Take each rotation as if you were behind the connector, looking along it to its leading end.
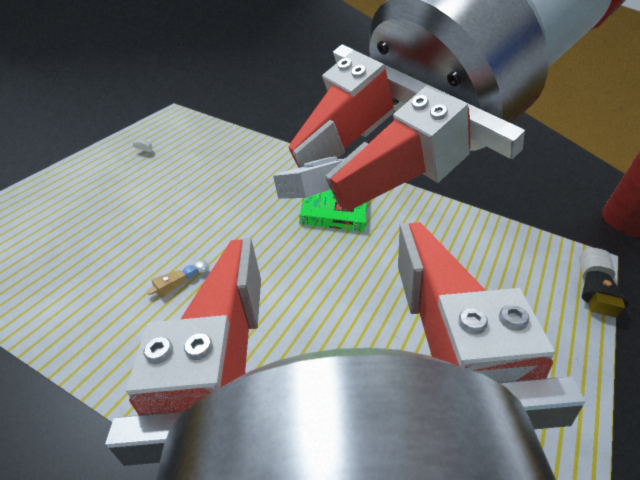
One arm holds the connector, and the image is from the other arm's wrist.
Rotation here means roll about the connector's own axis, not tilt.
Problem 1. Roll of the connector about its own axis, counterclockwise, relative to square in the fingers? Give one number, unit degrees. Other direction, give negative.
-30
